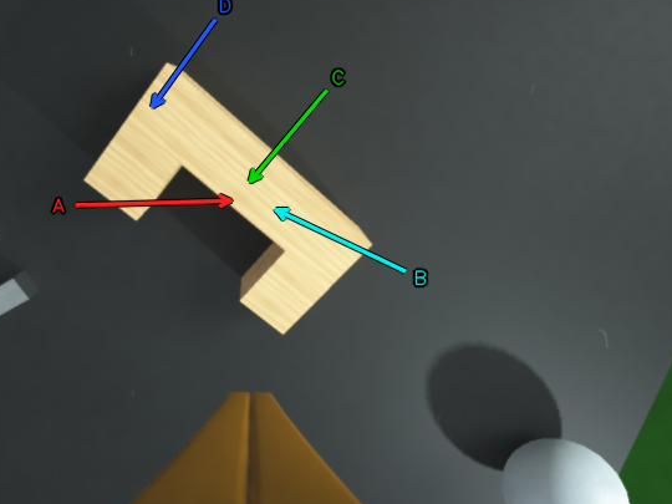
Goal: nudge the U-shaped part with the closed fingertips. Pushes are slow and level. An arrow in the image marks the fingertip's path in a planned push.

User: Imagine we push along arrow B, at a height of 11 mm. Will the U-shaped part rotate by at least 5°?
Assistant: No
